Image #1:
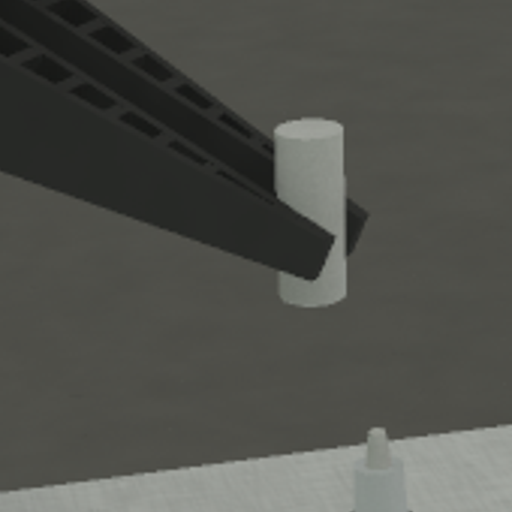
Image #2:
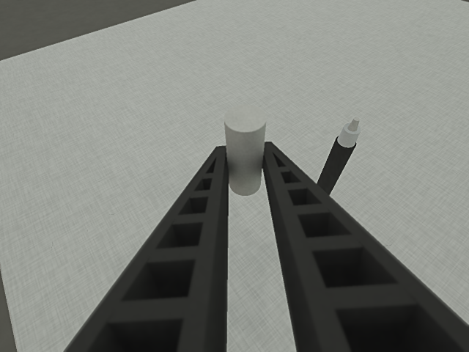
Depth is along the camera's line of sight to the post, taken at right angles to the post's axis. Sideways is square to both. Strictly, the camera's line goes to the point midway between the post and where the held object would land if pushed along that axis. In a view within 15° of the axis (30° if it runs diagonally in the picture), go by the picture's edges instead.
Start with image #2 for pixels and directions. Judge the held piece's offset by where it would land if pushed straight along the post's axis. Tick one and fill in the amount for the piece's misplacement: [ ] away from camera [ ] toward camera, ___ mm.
Toward camera, 58.9 mm
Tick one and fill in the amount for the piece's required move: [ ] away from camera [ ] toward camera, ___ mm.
Away from camera, 58.9 mm
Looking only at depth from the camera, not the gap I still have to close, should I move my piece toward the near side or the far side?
Toward the far side.
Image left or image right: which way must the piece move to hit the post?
Image right
